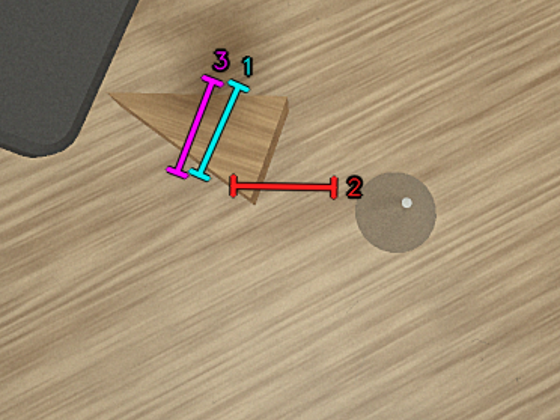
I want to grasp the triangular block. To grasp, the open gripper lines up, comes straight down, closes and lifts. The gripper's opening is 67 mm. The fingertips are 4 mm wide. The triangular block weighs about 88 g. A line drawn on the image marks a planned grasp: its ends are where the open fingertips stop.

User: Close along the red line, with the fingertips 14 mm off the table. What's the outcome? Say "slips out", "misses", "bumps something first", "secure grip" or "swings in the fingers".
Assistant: bumps something first
